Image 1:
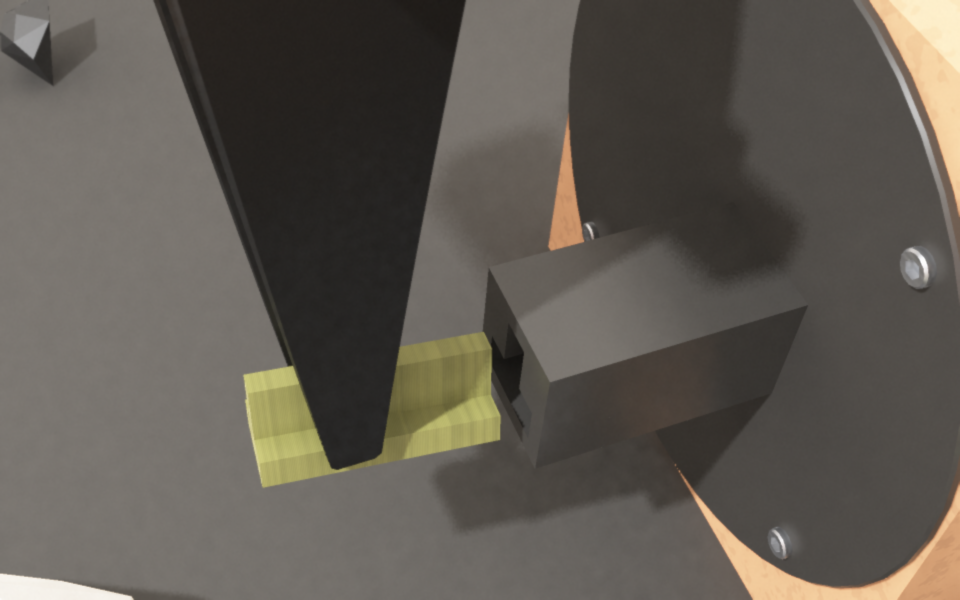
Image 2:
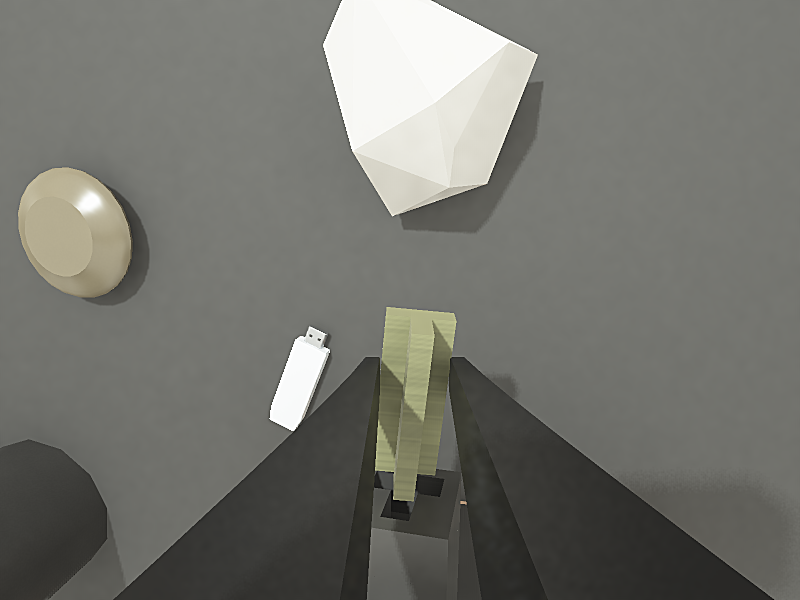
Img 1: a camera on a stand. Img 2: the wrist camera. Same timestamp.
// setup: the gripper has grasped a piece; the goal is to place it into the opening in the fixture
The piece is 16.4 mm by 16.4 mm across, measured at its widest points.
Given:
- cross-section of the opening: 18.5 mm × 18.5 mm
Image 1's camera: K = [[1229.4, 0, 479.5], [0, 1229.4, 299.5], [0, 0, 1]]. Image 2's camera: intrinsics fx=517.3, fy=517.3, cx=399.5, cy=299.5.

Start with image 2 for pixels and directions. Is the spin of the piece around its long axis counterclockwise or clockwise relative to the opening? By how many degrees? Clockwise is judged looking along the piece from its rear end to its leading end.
12.9° counterclockwise

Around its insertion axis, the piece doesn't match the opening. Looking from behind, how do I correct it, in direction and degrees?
Clockwise by 12.9°

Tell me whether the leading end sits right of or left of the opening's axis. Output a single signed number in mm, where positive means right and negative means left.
0

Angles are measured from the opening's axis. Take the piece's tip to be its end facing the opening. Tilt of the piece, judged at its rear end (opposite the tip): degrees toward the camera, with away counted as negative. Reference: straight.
2.3°

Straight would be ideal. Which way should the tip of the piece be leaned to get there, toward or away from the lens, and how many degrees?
Toward the lens, 2.3°

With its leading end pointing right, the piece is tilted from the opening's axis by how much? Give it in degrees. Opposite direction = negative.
-5.6

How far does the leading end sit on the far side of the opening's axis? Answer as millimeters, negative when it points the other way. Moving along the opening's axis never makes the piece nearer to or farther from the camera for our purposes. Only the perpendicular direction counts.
0
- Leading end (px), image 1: (487, 375)
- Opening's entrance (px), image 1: (512, 369)
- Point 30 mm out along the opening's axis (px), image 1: (352, 416)
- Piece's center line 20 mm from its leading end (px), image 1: (377, 396)
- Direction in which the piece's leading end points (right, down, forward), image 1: [0.96, -0.17, 0.23]
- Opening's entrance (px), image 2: (402, 495)
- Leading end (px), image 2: (403, 478)
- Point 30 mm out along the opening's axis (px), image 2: (403, 385)
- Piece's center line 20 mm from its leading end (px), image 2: (411, 407)
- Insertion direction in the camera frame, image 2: [0.00, 0.97, 0.26]
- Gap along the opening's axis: 5 mm
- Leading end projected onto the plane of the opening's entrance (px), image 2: (403, 495)
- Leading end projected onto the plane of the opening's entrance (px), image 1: (511, 368)
